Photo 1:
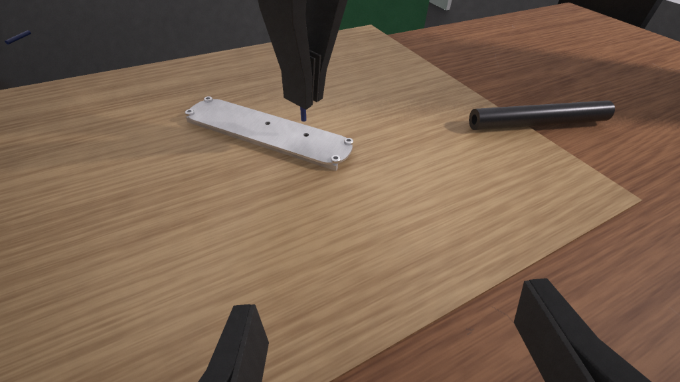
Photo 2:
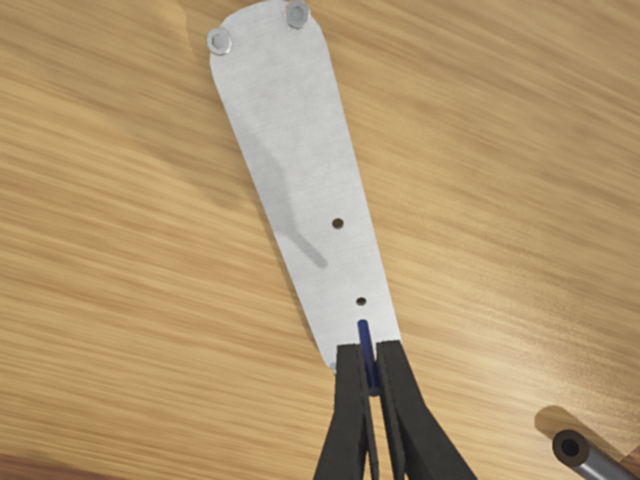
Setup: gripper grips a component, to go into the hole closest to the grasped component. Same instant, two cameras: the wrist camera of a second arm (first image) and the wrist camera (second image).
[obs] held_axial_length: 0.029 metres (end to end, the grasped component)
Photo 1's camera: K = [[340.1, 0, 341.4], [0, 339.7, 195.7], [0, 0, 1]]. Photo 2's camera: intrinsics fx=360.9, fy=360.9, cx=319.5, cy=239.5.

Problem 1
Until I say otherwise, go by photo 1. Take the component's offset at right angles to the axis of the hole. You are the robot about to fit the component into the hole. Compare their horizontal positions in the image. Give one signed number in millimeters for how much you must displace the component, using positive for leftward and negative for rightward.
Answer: -1.1 mm
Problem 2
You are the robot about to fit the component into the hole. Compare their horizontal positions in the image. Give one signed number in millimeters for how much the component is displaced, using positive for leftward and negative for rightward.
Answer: +1.1 mm
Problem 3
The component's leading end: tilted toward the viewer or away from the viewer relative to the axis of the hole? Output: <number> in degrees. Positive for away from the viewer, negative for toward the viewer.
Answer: 0
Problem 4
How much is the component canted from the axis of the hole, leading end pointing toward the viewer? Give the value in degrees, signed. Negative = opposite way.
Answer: 0
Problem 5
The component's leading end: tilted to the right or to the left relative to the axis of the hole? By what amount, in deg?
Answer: 0 degrees
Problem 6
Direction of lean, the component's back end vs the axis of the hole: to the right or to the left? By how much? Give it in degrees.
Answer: 0 degrees
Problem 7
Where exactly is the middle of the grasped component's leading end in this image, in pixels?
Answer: (303, 120)
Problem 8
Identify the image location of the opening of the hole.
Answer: (306, 134)
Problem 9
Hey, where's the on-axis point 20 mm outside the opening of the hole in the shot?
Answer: (304, 111)
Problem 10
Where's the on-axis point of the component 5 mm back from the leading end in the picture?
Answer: (303, 114)
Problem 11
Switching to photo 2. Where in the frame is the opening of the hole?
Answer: (361, 301)
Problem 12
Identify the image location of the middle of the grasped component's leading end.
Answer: (362, 323)
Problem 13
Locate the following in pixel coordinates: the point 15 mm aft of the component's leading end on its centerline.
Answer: (368, 355)
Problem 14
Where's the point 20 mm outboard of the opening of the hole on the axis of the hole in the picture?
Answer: (367, 337)
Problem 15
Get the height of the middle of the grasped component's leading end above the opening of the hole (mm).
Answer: 13.3
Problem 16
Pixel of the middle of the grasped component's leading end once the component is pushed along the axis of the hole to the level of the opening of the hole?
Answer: (358, 300)
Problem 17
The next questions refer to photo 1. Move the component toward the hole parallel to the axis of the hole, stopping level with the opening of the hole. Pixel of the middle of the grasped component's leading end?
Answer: (304, 135)
